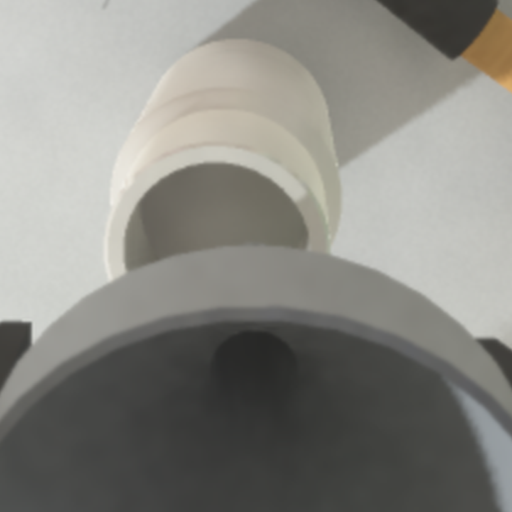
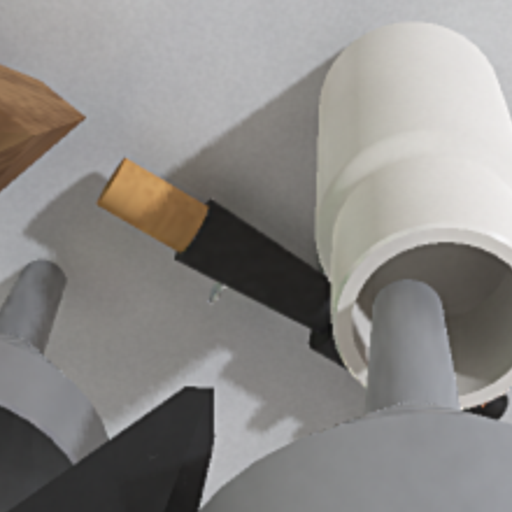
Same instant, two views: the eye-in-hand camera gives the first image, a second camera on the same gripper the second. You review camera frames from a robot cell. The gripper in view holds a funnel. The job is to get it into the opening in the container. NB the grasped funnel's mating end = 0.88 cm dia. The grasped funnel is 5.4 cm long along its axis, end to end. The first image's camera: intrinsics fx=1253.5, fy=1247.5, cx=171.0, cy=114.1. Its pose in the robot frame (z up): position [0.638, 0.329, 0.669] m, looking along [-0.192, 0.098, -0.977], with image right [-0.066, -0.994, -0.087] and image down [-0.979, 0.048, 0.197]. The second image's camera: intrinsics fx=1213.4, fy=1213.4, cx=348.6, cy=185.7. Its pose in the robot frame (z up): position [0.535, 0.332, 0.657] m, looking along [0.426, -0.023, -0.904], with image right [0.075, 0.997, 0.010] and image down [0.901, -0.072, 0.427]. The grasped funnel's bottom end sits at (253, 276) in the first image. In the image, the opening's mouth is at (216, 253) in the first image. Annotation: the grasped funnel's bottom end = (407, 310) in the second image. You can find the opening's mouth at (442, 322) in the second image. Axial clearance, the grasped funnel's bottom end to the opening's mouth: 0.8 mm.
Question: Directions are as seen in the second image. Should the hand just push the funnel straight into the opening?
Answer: Yes. It's lined up and straight, so slide it straight in.

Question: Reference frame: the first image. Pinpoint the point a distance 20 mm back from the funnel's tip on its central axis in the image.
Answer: (254, 359)

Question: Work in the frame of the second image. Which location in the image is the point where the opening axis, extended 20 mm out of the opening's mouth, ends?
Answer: (460, 444)

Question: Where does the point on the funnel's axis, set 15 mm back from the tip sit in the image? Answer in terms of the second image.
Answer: (411, 394)

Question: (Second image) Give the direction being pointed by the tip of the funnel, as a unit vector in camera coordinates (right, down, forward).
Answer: [0.02, -0.41, 0.91]

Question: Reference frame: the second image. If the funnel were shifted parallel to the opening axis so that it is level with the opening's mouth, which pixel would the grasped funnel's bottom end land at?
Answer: (406, 306)

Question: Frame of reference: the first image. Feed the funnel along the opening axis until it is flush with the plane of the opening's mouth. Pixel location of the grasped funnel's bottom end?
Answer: (253, 273)
